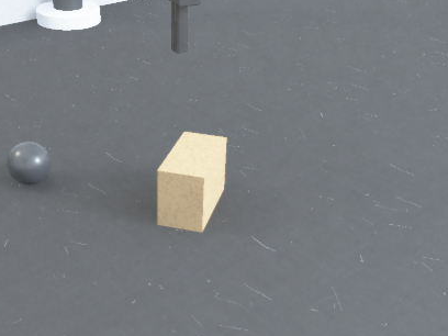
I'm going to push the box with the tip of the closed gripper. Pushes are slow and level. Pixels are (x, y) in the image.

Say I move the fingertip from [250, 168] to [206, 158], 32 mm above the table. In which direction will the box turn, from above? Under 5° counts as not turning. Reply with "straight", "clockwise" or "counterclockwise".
counterclockwise
